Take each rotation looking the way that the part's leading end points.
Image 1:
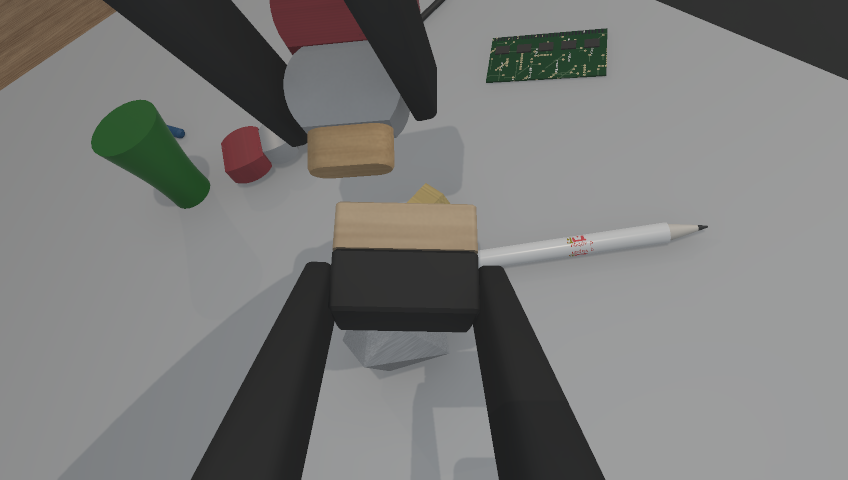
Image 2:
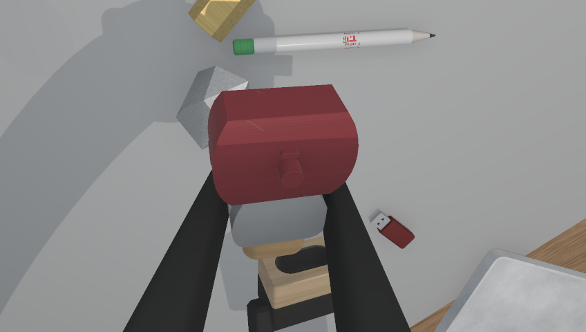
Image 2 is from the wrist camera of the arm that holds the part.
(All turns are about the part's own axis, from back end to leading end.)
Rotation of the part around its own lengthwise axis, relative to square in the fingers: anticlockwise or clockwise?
anticlockwise
